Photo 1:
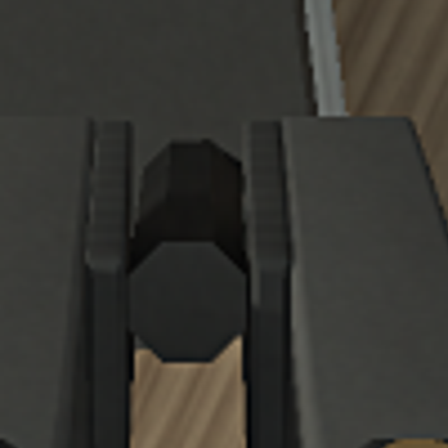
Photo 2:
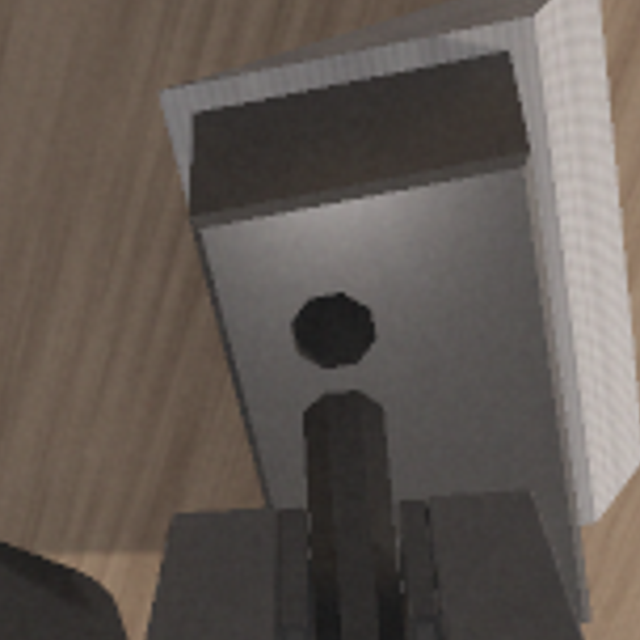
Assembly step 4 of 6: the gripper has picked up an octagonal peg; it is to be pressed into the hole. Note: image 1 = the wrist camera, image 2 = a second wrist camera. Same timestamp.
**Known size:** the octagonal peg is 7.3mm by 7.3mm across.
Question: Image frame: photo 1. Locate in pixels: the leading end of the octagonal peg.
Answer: (191, 189)
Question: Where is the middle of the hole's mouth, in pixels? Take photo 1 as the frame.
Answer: (196, 187)
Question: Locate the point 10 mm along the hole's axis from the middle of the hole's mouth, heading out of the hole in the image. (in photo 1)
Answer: (196, 232)
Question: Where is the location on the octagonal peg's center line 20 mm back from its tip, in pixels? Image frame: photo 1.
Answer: (189, 247)
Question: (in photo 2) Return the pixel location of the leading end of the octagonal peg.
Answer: (344, 422)
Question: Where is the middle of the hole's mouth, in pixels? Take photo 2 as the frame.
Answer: (333, 331)
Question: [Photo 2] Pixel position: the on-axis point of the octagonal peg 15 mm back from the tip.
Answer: (353, 542)
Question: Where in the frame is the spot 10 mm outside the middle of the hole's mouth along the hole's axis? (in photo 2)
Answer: (336, 392)
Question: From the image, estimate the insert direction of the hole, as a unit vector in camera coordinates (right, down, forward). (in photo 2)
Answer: [-0.04, -0.70, 0.71]
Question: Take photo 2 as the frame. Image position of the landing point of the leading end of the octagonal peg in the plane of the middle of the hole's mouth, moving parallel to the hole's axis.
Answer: (340, 362)
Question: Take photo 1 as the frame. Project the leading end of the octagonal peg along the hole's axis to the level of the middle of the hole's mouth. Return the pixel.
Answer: (190, 147)
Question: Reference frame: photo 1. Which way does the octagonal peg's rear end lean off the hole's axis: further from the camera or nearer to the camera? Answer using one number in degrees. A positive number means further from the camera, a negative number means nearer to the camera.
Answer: -9
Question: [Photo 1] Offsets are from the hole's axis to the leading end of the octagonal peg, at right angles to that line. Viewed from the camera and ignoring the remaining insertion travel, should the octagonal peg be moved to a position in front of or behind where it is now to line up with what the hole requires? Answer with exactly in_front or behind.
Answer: behind
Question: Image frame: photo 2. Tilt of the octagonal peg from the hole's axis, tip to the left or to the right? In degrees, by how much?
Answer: 0°
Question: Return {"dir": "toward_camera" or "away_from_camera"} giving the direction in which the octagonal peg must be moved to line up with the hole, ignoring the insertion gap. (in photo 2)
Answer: {"dir": "toward_camera"}
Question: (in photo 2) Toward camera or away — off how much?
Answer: 3.3 mm away from the camera.
